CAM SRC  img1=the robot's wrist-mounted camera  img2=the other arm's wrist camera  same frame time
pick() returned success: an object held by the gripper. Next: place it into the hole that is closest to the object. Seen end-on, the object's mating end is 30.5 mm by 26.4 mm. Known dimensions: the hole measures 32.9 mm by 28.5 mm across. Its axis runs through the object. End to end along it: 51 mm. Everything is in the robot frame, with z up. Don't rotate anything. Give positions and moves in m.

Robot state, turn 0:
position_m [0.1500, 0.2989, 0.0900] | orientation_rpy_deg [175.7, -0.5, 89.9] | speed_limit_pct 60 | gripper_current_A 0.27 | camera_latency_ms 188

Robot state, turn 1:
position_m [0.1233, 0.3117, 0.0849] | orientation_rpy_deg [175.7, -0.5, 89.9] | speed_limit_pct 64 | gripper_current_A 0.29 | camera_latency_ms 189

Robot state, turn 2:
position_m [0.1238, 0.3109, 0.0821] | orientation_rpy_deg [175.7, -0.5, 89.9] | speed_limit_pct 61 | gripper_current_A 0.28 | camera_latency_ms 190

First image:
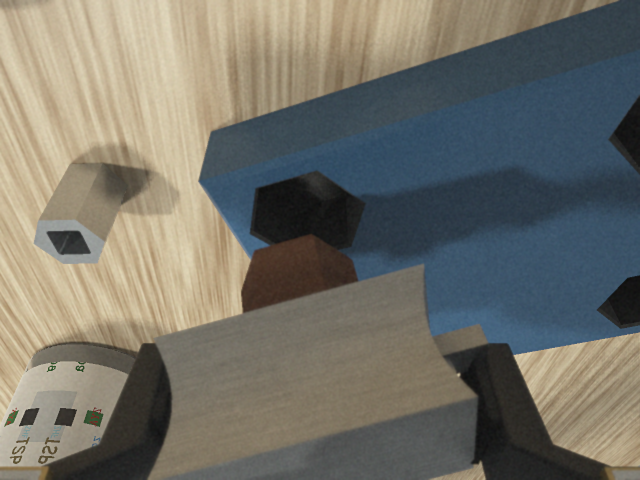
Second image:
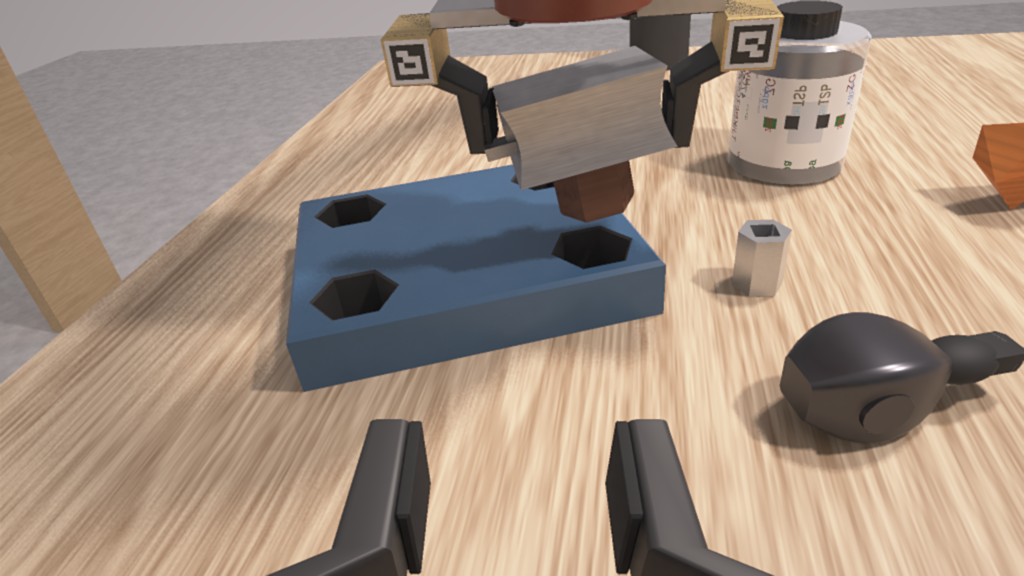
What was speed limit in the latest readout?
61%
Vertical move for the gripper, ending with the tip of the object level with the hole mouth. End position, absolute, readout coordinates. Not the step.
[0.1238, 0.3109, 0.0651]
